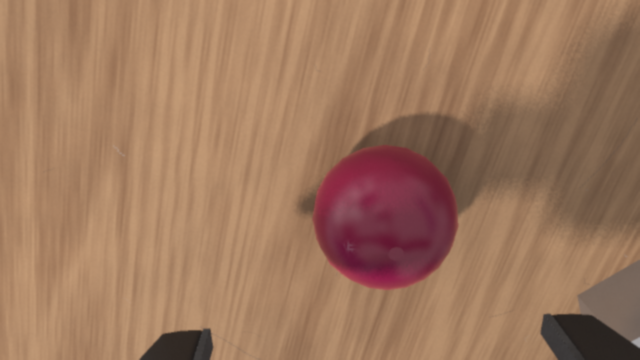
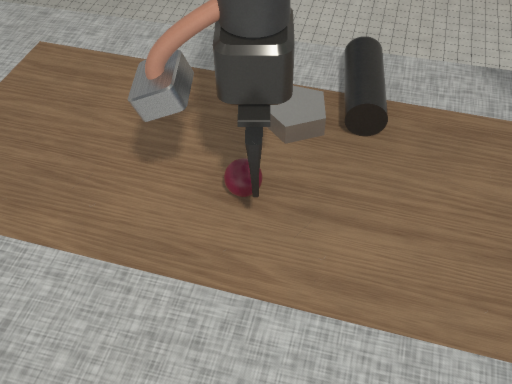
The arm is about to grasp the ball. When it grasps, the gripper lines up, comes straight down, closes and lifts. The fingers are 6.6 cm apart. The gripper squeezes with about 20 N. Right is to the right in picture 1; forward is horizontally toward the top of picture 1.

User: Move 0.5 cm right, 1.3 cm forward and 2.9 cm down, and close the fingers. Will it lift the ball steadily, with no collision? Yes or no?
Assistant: Yes

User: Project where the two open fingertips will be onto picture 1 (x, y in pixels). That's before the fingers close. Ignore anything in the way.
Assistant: (250, 214) and (514, 202)

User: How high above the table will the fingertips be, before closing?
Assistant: 1.4 cm

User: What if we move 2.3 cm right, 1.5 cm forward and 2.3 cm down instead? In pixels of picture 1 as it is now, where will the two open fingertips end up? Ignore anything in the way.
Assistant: (325, 220) and (606, 208)

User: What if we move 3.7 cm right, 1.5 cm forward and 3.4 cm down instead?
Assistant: (375, 199) and (631, 188)
